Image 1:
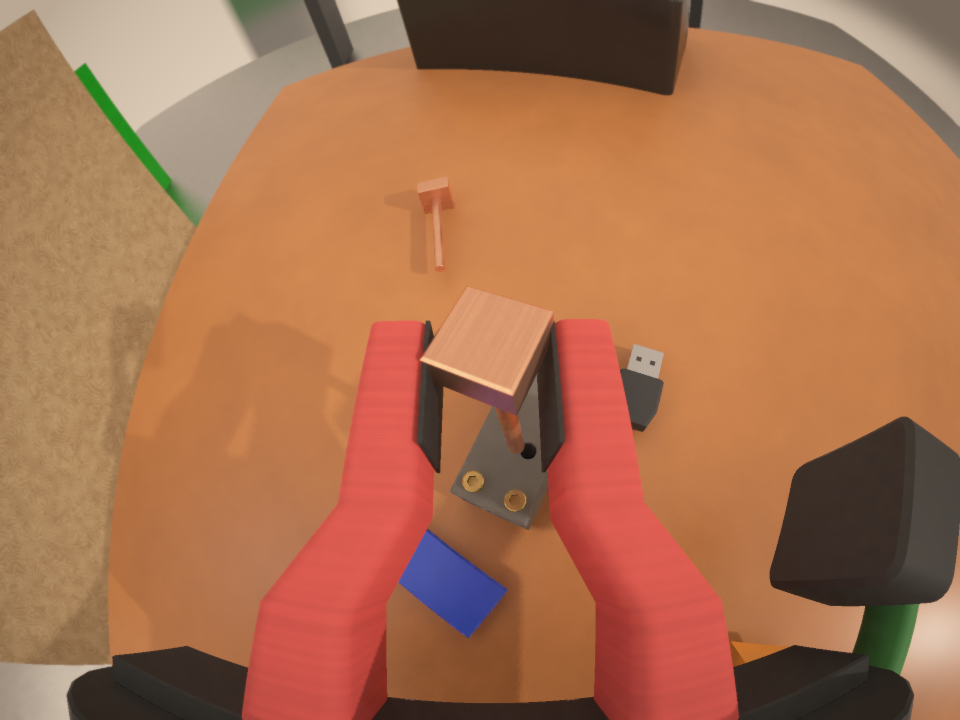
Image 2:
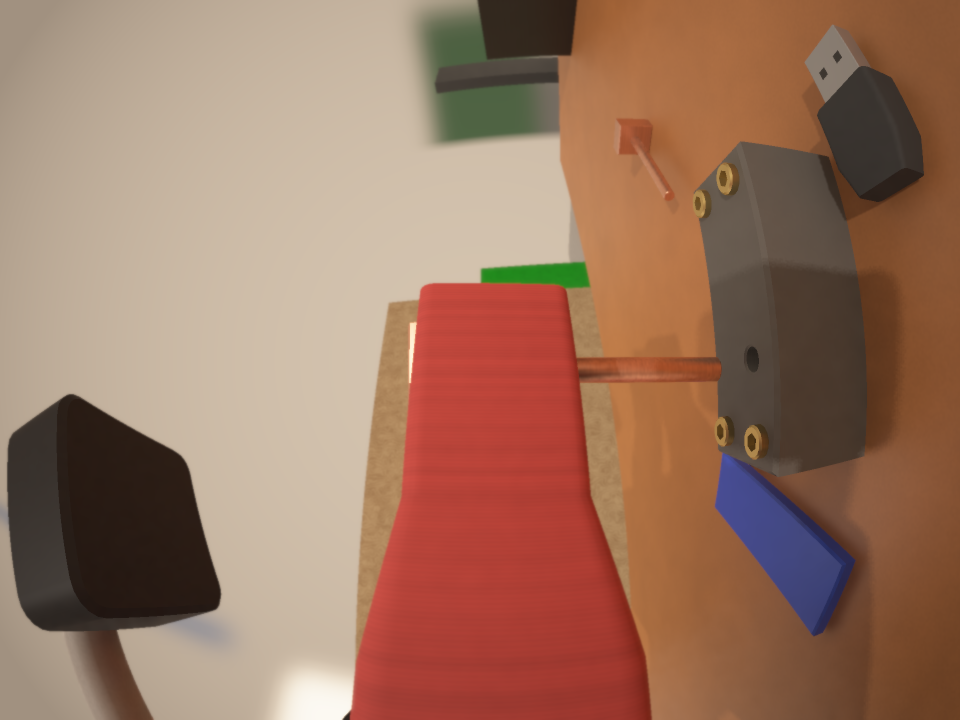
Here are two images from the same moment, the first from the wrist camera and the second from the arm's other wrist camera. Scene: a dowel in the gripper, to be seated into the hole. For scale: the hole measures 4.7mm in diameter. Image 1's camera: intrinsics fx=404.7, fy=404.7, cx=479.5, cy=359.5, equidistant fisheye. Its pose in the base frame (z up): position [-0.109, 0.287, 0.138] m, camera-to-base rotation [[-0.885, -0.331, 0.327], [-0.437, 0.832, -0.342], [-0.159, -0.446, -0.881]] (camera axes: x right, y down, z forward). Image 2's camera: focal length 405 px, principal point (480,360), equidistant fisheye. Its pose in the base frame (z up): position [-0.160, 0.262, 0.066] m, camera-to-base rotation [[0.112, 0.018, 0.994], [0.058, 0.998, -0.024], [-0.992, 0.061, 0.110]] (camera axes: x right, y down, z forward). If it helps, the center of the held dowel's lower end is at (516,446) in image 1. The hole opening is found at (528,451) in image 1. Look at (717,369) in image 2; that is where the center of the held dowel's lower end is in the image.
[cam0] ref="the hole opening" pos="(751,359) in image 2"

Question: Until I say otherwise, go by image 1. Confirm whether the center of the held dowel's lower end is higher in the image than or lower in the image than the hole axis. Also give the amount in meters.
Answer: 0.0000 m

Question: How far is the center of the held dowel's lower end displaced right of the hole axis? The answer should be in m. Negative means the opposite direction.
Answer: -0.0030

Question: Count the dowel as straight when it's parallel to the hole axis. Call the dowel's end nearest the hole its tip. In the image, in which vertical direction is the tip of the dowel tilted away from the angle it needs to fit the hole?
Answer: Down

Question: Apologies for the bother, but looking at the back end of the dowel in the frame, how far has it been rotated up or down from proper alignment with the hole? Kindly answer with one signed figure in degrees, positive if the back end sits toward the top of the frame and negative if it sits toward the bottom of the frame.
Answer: +3.7°
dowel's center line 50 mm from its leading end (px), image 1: (491,350)
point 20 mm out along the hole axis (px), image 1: (524,431)
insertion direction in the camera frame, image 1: [0.16, 0.45, 0.88]
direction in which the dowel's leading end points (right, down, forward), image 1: [0.16, 0.50, 0.85]
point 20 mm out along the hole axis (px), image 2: (653,366)
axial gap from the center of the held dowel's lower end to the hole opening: 0.0061 m
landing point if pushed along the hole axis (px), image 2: (744,367)
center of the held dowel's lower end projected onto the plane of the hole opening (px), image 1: (517,451)
